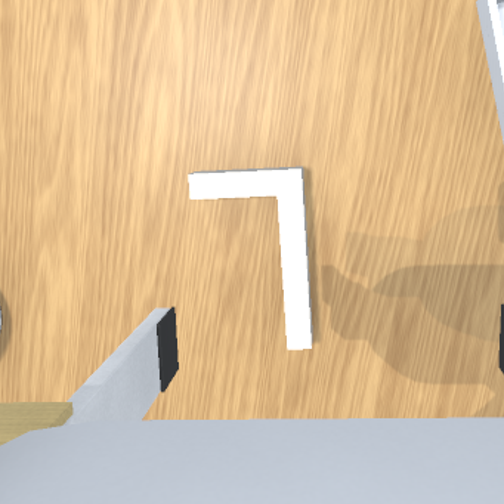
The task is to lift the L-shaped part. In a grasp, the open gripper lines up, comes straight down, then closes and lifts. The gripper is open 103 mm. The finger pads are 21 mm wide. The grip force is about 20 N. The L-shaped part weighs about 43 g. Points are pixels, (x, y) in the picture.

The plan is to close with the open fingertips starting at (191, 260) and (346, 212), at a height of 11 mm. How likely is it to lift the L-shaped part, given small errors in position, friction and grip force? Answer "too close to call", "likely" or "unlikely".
likely
